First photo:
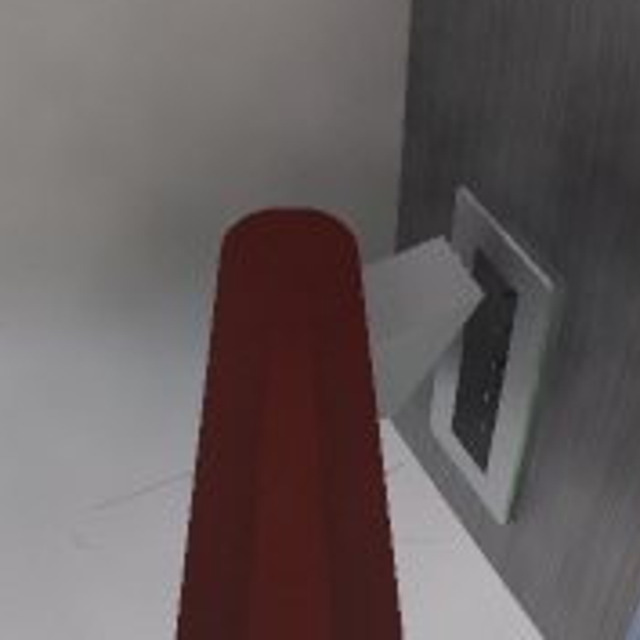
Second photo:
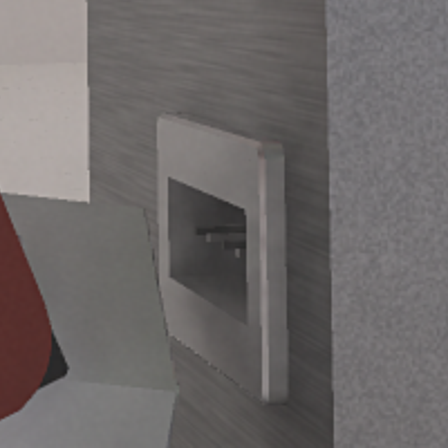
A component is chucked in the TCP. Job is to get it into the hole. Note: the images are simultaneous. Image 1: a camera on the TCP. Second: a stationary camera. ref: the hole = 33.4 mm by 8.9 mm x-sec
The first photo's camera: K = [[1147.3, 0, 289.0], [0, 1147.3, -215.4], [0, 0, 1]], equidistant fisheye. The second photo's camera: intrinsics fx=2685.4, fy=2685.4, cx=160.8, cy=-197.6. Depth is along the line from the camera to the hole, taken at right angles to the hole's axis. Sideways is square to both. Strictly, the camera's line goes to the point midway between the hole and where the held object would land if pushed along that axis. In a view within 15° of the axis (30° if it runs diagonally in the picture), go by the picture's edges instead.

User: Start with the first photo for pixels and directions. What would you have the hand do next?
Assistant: Tilt the component's tail end 4.6° toward the top of the picture and 6.9° to the far side, pivoting on its leading end. Twist it 20.0° counterclockwise, as seen from its tail end. Shift the component 6.9 mm toward the bottom of the picture and 3.7 mm to the near side. Then push it straight in.
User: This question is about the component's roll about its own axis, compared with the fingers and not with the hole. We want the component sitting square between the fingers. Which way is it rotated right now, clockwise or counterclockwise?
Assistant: Right now it's rotated clockwise, by 20.2°.
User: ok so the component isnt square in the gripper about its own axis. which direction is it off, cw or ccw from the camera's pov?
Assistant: cw
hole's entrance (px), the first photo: [481, 369]
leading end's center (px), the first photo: [419, 331]
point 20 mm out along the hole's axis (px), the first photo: [324, 425]
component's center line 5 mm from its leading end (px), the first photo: [385, 347]
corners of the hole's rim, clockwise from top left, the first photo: [476, 245], [518, 294], [485, 476], [450, 429]
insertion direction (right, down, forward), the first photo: [0.92, -0.13, 0.37]
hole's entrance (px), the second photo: [204, 245]
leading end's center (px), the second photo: [154, 340]
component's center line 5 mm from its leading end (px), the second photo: [94, 333]
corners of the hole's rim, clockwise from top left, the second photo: [167, 176], [245, 209], [247, 326], [169, 276]
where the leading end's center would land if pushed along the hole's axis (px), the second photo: [203, 338]
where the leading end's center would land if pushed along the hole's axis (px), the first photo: [450, 321]
